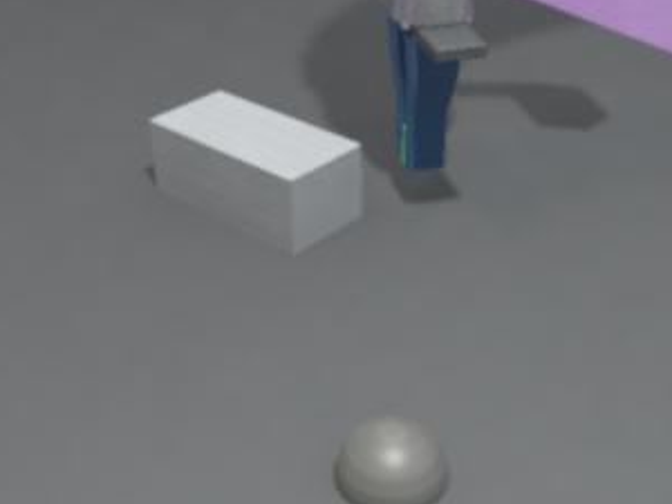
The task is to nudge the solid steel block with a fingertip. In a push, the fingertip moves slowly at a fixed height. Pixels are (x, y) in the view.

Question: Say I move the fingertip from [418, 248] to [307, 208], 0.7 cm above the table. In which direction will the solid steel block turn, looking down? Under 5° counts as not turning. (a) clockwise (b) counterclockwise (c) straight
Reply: c

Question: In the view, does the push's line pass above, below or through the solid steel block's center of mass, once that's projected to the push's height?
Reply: Through it

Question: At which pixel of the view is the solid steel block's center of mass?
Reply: [254, 167]
